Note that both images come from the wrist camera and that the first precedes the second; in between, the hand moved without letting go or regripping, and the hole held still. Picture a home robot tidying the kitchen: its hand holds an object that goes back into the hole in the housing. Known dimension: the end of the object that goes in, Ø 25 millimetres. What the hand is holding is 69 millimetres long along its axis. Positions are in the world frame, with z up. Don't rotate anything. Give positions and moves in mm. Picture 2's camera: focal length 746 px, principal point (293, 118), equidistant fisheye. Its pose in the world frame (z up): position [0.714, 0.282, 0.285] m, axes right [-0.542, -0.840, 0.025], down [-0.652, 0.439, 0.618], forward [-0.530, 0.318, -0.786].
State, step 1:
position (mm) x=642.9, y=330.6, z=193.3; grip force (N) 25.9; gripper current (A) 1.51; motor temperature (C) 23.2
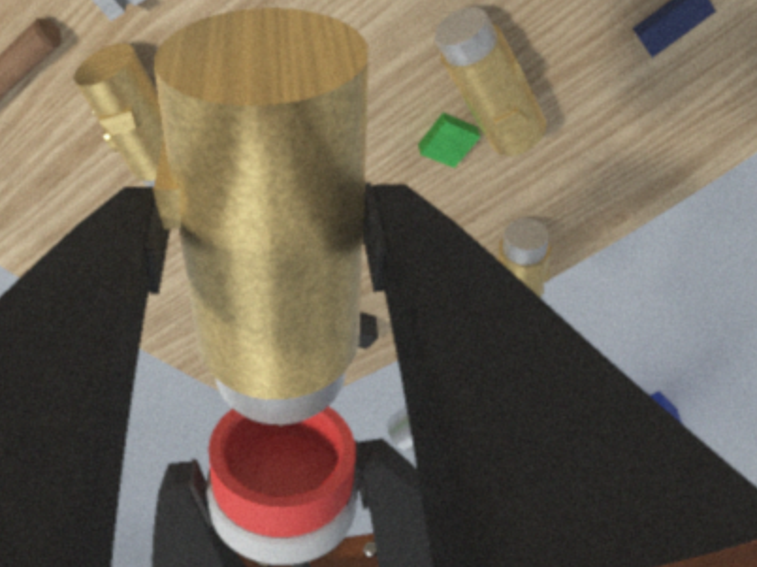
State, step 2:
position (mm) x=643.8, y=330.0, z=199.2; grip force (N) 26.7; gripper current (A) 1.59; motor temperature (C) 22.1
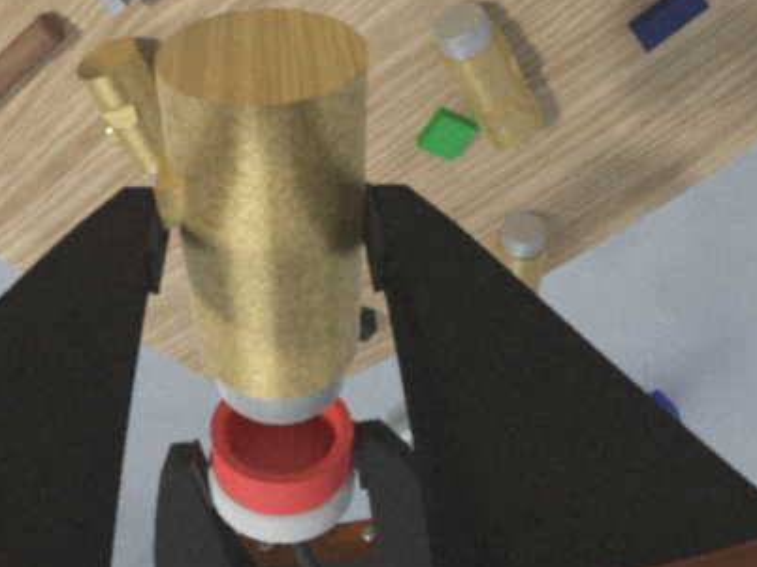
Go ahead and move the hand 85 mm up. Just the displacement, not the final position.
x=0.0, y=0.0, z=85.0

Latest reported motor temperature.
22.1 C

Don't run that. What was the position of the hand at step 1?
x=642.9, y=330.6, z=193.3
